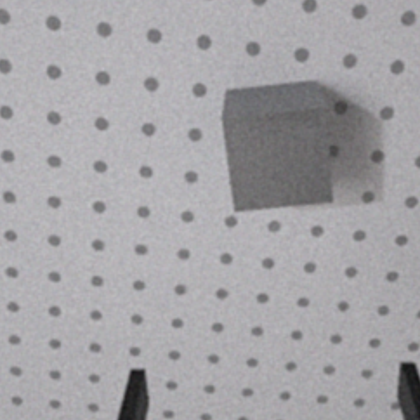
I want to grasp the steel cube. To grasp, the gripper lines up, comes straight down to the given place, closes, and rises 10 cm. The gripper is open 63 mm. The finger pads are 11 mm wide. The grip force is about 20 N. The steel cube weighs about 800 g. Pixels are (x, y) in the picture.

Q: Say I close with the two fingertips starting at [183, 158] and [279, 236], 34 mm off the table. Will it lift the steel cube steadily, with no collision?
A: No
